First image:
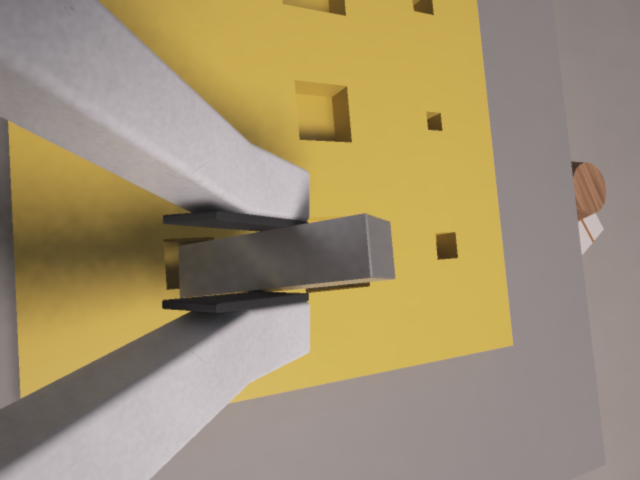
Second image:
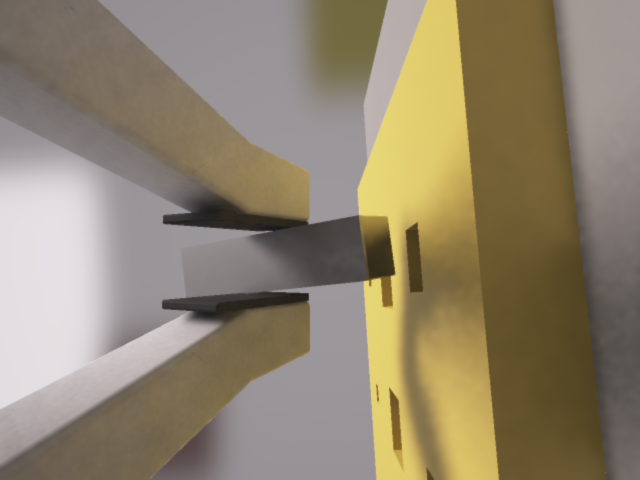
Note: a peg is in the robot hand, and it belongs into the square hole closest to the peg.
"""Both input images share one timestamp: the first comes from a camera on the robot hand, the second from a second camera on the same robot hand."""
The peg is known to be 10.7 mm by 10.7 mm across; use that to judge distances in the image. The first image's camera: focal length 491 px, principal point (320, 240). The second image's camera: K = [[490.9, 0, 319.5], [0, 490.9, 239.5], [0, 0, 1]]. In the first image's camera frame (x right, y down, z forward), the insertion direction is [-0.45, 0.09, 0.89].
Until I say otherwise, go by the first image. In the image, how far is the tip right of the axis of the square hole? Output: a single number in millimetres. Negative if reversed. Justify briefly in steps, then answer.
Tip at (196, 272), square hole at (190, 262)
Gap along the axis ≈ 5.7 mm
Pushed straight in, it lands at (190, 273)
Its miss has a component of 0.3 px right
Scale that way ≈ 4.5 px/mm
Offset = 0.3 / 4.5 = 0.1 mm
=> 0.1

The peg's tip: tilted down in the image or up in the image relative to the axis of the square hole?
down

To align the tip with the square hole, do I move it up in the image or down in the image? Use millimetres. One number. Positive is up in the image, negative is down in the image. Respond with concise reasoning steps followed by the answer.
Tip at (196, 272), square hole at (190, 262)
Gap along the axis ≈ 5.7 mm
Pushed straight in, it lands at (190, 273)
Its miss has a component of 11.0 px down in the image
Scale that way ≈ 4.45 px/mm
Offset = 11.0 / 4.45 = 2.5 mm
=> 2.5

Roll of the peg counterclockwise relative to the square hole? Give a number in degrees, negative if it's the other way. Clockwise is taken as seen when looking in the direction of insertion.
-4

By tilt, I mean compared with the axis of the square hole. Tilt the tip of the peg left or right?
Right

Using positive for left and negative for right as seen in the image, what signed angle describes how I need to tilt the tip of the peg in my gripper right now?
-33°
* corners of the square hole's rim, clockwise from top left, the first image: (163, 239), (213, 236), (217, 285), (166, 290)
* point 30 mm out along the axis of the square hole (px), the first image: (229, 253)
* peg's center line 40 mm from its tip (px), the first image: (366, 249)
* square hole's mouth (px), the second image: (413, 259)
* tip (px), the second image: (379, 246)
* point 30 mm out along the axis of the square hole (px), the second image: (236, 269)
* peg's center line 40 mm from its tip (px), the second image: (211, 270)
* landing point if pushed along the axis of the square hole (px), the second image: (412, 244)
